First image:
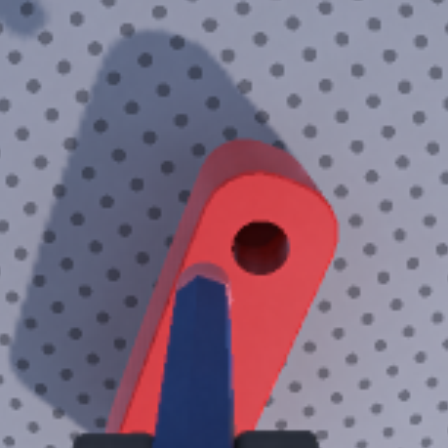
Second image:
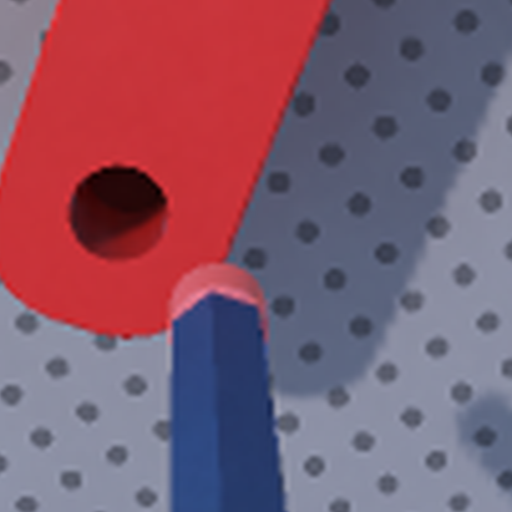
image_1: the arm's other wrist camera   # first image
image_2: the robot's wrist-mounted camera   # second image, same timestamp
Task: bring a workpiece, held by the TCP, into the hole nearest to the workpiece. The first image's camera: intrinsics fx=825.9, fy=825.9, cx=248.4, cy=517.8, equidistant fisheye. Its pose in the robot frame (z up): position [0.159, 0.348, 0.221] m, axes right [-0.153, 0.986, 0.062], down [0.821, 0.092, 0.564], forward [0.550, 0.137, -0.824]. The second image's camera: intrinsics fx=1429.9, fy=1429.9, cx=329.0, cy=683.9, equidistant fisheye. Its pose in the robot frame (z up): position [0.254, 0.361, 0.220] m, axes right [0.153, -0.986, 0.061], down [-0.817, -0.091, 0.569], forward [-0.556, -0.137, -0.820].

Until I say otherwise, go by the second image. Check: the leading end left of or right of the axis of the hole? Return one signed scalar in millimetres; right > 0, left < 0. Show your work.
Leading end at (217, 304), hole at (118, 213)
Gap along the axis ≈ 30.6 mm
Pushed straight in, it lands at (220, 222)
Its miss has a component of 101.9 px right
Scale that way ≈ 8.15 px/mm
Offset = 101.9 / 8.15 = 12.5 mm
So: 12.5
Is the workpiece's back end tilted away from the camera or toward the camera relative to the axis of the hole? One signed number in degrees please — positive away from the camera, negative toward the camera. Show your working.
If it were straight, the workpiece would be seen about 19° from end-on
It's seen about 21° from end-on
Its back end leans 21 - 19 = 2° away from the camera, so its leading end points toward the camera
So: 2
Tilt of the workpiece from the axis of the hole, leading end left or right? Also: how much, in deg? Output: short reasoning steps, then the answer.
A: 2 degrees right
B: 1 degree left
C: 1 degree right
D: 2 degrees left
Leading end at (217, 304)
30 mm back along its center line: (224, 429)
If it were straight, that would be at (214, 422)
The difference has a component of 11.1 px right
At about 11.83 px/mm, that's 11.1 / 11.83 = 0.9 mm
Its back end leans asin(0.9 / 30) = 2° that way, so its leading end points left
So: D
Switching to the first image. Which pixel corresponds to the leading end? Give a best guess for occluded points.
(203, 286)
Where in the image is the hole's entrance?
(260, 248)
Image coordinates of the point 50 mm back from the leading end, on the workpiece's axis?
(197, 406)
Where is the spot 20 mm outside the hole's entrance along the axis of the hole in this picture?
(268, 276)
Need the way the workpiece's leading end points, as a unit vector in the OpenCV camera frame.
[-0.03, -0.55, 0.84]
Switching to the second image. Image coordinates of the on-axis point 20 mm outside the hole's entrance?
(105, 263)
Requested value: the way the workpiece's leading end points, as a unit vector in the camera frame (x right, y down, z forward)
[-0.09, -0.58, 0.81]
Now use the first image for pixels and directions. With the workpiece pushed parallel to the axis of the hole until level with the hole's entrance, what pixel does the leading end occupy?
(202, 242)
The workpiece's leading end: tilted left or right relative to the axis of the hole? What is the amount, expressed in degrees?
Right, 1 degree
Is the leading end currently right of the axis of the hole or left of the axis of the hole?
Left
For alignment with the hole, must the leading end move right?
Yes
